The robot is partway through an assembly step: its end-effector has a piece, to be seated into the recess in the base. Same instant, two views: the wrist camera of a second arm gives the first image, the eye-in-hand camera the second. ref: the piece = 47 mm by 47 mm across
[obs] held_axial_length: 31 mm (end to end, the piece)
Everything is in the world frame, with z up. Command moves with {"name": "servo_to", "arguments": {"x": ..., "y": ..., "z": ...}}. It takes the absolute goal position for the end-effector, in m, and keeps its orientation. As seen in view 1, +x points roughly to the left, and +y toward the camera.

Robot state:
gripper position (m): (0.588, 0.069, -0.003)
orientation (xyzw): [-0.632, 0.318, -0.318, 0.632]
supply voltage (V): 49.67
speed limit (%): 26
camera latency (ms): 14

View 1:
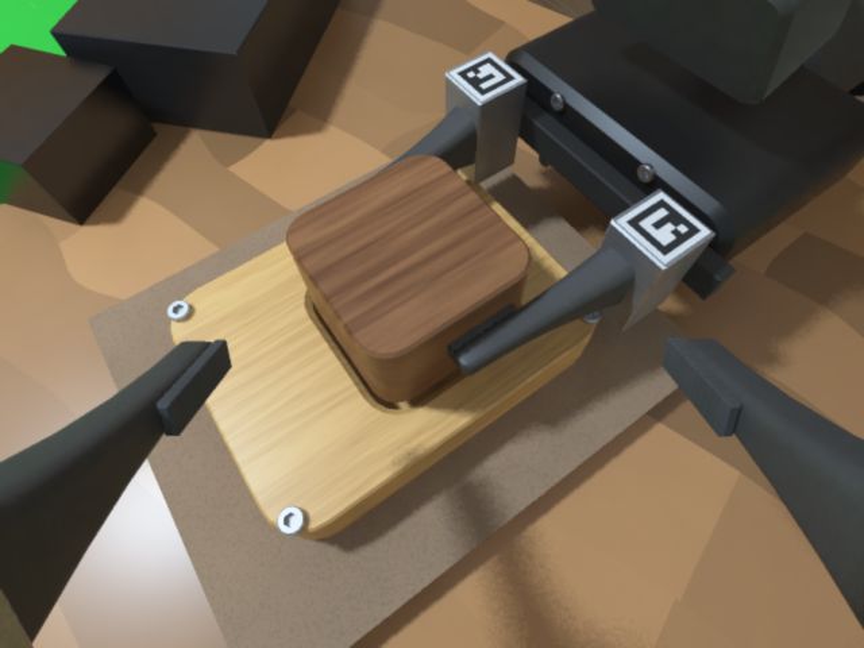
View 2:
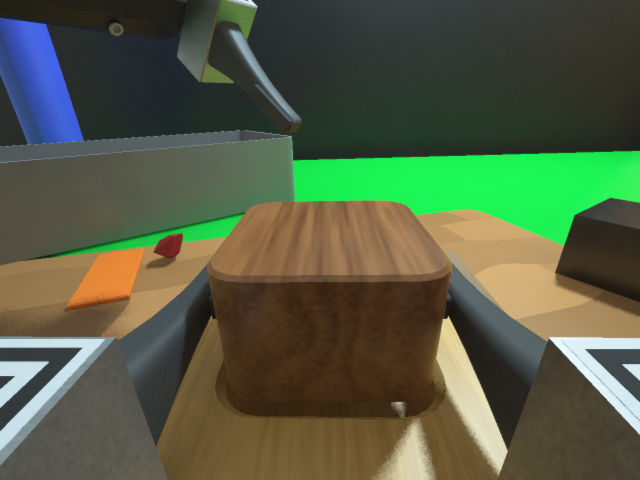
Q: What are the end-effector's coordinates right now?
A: (0.588, 0.069, -0.003)
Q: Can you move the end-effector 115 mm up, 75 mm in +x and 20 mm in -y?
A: {"name": "servo_to", "arguments": {"x": 0.663, "y": 0.049, "z": 0.112}}
